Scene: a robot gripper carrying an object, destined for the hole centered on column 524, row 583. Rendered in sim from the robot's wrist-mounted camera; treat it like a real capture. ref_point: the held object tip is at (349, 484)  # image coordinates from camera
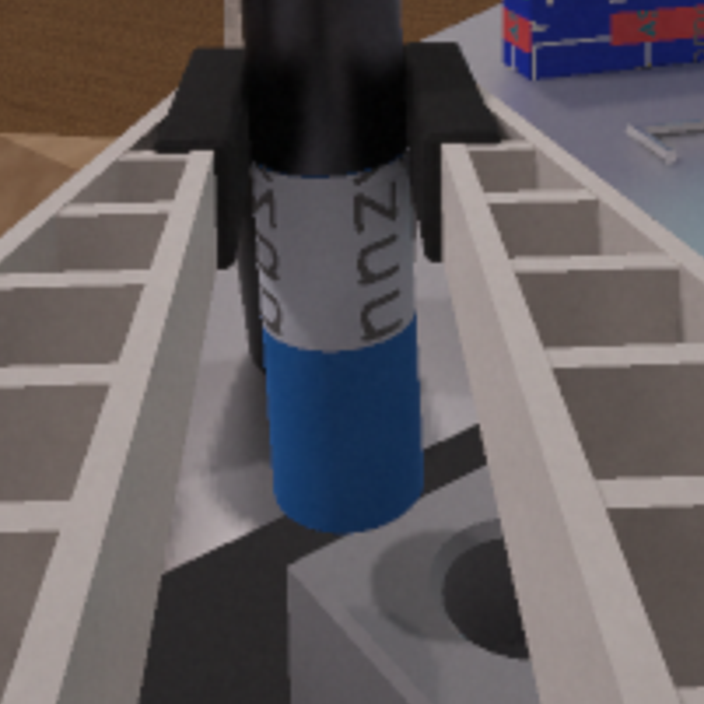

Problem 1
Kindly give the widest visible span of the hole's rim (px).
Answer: 168
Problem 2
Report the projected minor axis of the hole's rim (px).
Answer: 120
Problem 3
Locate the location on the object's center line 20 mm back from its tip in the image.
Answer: (337, 285)
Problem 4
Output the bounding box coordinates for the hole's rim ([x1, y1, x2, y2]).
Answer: [442, 526, 608, 649]
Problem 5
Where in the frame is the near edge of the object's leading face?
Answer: (343, 537)
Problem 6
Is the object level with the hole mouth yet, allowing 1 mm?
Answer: no
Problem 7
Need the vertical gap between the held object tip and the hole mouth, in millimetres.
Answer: 9.7
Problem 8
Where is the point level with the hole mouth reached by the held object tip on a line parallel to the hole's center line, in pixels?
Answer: (350, 578)
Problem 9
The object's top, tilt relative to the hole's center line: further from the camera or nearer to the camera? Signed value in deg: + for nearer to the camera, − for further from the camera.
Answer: 0
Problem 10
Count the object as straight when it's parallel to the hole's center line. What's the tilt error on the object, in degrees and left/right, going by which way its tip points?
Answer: 2° right
